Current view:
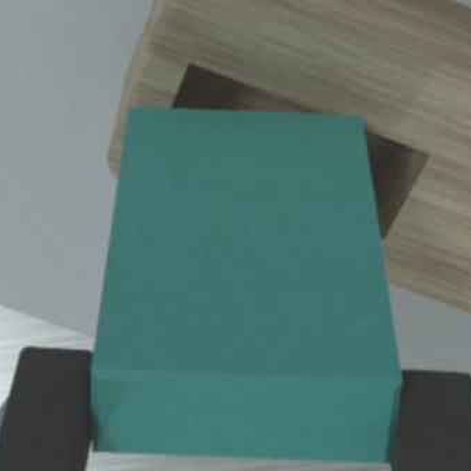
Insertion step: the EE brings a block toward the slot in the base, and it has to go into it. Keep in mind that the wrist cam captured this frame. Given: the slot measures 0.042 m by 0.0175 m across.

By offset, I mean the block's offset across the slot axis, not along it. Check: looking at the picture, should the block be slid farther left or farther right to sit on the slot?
Farther right
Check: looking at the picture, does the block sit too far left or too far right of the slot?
Too far left
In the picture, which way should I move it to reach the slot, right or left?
right
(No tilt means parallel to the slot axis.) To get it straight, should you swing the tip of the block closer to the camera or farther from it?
closer
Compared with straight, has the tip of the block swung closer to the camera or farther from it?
farther
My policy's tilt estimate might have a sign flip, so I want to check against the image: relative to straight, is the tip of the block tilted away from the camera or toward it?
The tip is tilted away from the camera.
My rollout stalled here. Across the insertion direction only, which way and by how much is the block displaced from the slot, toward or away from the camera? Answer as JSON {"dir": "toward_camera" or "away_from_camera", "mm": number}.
{"dir": "toward_camera", "mm": 1.8}
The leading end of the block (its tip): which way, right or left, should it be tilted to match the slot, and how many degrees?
Right, 2°
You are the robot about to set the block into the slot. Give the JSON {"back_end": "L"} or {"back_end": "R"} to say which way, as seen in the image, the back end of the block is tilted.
{"back_end": "R"}
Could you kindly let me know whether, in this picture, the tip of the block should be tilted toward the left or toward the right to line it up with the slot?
The tip should be tilted toward the right.
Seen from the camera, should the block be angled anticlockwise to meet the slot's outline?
No
